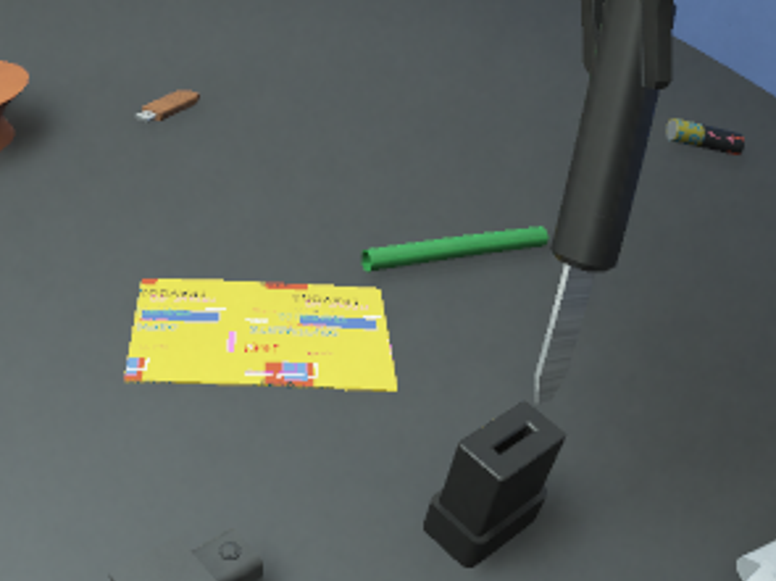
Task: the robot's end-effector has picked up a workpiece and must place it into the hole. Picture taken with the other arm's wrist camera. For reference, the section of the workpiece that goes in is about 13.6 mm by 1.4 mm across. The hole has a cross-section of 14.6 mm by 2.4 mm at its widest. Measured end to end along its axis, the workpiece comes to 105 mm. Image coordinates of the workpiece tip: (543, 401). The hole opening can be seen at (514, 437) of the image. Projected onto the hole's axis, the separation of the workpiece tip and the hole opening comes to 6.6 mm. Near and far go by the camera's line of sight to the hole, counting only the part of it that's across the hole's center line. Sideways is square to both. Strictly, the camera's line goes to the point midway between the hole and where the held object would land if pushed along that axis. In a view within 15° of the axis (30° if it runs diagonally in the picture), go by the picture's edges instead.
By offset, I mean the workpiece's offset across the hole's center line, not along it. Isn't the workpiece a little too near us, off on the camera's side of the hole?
No
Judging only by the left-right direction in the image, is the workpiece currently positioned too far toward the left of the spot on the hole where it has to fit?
No
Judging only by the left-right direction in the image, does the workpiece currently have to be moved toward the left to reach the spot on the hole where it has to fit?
Yes
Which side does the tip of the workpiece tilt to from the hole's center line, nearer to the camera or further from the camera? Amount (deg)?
nearer, 19 degrees
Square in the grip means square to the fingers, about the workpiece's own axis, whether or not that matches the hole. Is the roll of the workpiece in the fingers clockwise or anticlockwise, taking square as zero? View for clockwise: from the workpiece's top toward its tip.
anticlockwise
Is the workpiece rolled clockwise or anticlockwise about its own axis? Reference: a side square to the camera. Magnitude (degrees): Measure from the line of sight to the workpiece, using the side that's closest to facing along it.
clockwise, 28 degrees
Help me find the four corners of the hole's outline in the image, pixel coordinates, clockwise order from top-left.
(493, 447), (528, 423), (535, 429), (500, 453)
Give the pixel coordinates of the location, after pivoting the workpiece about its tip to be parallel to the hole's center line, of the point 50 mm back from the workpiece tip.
(606, 238)
